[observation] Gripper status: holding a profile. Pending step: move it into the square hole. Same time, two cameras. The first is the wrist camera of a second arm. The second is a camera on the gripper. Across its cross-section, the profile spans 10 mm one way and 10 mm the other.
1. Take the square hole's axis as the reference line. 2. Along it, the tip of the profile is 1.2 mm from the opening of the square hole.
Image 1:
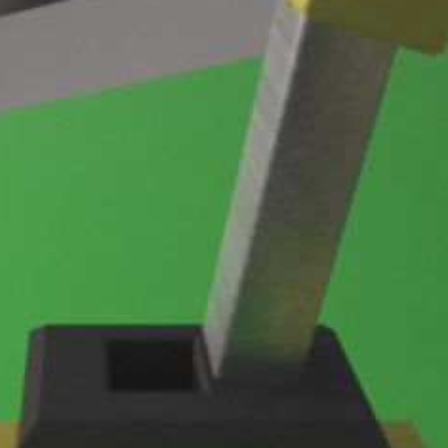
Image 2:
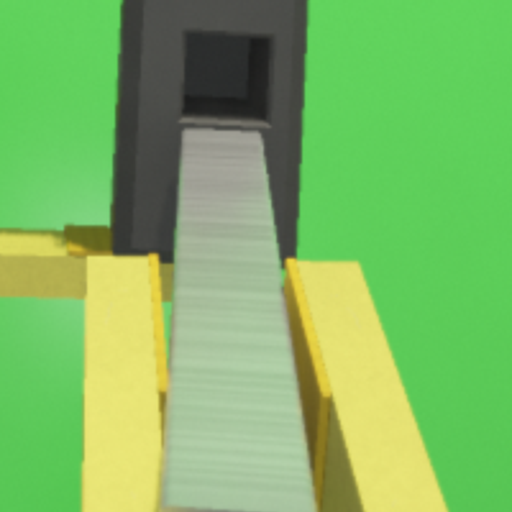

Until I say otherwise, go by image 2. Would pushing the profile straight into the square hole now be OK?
Not yet. Tilt the profile's tail end 5° to the right and 7° toward the top of the picture, pivoting on its tip. Shift the profile 1.0 mm to the right and 11.2 mm toward the top of the picture. Then guide it straight in.
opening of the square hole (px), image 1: (153, 361)
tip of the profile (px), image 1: (249, 354)
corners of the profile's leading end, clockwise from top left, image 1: (201, 324), (281, 331), (300, 386), (214, 378)
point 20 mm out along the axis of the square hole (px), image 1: (158, 207)
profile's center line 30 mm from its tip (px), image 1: (309, 123)
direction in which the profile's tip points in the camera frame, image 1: [-0.14, 0.91, 0.40]
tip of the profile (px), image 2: (220, 168)
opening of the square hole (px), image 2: (226, 78)
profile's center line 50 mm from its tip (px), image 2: (228, 370)
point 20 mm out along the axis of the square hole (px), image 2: (247, 103)
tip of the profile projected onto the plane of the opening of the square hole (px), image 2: (219, 166)
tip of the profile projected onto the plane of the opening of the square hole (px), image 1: (248, 362)
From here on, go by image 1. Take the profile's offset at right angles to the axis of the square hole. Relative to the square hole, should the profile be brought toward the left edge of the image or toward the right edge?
It should be brought toward the left edge.
